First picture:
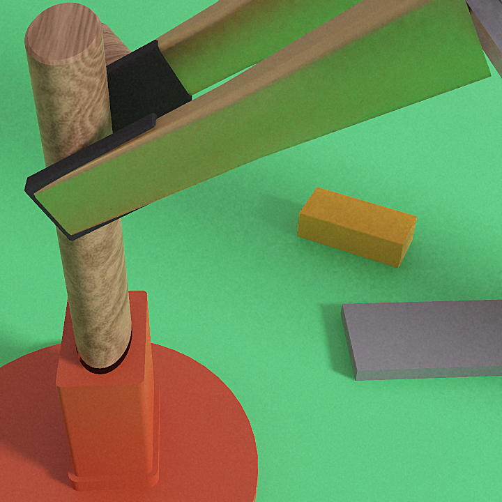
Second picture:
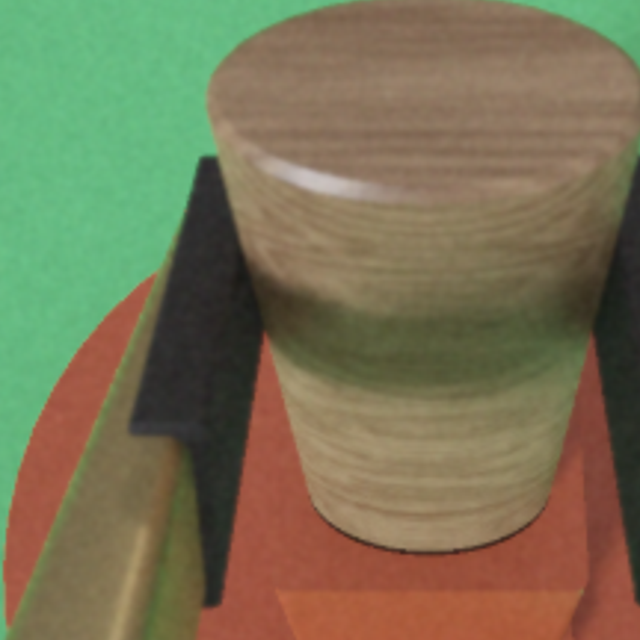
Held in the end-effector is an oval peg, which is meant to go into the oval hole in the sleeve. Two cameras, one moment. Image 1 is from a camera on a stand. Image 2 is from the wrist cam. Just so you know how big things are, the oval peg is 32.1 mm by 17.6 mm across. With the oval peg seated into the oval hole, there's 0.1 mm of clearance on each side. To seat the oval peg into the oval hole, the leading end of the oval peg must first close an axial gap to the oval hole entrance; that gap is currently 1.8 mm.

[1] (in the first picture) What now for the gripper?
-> It's lined up and straight, so push it straight in.
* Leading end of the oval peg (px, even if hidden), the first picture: (103, 331)
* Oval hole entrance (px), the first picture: (104, 335)
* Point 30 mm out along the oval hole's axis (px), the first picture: (94, 266)
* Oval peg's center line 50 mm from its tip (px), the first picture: (87, 208)
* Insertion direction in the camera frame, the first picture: [-0.03, 0.76, 0.65]
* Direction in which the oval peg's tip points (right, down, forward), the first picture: [-0.03, 0.75, 0.66]
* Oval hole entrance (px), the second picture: (429, 486)
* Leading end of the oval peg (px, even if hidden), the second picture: (429, 483)
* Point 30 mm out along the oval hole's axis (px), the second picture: (429, 415)
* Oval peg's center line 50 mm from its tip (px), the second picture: (429, 349)
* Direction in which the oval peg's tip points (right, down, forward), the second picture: [0.00, 0.54, 0.84]
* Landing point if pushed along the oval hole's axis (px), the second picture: (429, 487)
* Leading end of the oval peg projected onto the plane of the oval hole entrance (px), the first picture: (104, 335)
